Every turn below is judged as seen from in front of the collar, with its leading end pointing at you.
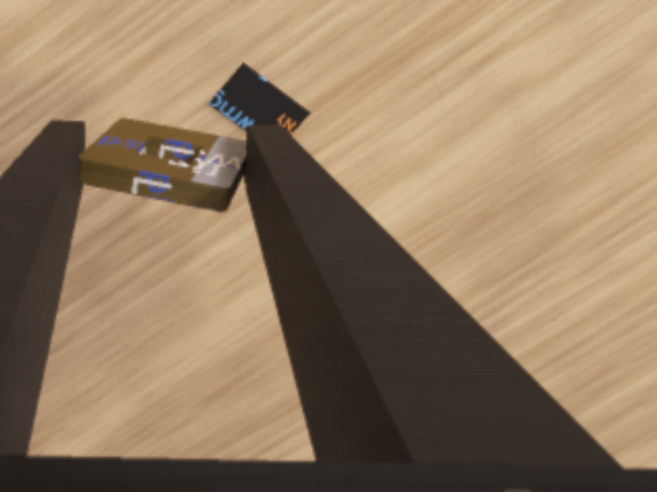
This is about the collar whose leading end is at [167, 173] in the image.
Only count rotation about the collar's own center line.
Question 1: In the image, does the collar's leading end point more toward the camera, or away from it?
away
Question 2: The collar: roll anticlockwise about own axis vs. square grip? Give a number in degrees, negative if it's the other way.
15
